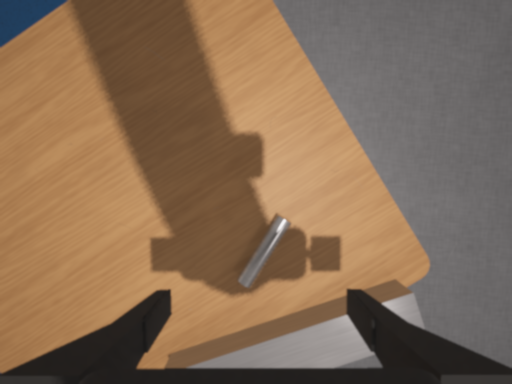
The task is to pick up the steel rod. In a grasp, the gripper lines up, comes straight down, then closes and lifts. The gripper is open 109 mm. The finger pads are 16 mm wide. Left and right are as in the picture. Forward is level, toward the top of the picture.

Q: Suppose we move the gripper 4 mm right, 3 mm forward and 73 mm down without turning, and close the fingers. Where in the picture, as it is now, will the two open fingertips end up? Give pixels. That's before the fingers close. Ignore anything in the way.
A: (203, 258) and (322, 257)

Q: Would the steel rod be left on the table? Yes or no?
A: Yes

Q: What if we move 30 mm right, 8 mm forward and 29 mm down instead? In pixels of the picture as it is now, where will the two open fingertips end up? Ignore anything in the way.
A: (225, 271) and (373, 270)

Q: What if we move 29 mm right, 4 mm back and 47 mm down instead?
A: (227, 277) and (361, 276)

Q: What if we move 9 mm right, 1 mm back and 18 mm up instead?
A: (175, 320) and (373, 319)

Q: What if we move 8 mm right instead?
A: (184, 301) and (359, 300)

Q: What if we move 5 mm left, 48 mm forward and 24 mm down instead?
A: (174, 219) and (328, 218)

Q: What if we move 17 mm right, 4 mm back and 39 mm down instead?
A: (210, 281) and (350, 281)

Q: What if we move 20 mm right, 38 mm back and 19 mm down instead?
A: (209, 340) and (363, 340)

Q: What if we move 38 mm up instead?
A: (143, 342) and (374, 341)
